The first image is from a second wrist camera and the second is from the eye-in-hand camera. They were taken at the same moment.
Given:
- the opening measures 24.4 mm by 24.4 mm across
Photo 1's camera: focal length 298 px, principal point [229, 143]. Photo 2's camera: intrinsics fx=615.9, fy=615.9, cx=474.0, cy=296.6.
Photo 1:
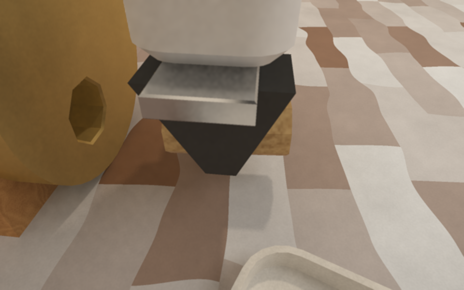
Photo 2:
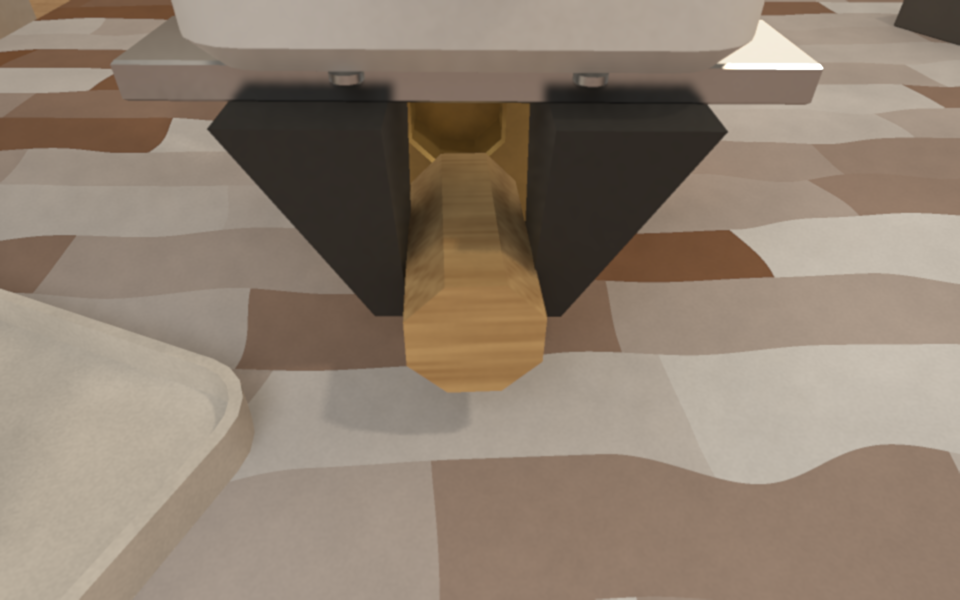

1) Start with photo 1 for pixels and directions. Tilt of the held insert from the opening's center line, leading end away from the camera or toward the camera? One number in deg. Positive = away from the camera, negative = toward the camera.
-1.5
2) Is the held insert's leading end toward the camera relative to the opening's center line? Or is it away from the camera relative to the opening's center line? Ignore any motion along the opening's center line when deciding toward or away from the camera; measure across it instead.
away
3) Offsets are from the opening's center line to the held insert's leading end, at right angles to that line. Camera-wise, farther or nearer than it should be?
Farther
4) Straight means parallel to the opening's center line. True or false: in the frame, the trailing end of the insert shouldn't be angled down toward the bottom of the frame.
False
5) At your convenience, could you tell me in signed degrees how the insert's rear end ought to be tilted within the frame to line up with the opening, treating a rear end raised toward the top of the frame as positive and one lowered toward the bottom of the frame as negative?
-2.7°
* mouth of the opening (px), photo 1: [89, 111]
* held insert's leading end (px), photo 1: [169, 123]
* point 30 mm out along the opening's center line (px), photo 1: [160, 116]
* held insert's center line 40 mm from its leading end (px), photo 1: [265, 125]
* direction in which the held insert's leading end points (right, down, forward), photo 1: [-1.00, -0.02, 0.06]
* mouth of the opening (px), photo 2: [456, 122]
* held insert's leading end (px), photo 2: [463, 201]
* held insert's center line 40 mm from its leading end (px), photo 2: [472, 309]
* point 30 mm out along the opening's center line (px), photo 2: [454, 175]
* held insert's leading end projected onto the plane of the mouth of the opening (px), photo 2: [464, 140]
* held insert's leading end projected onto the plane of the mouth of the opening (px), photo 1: [95, 118]
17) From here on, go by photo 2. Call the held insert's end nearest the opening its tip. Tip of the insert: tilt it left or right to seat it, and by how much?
Right by 2.7°
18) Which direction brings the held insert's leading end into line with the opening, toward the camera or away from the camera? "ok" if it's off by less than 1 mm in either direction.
toward
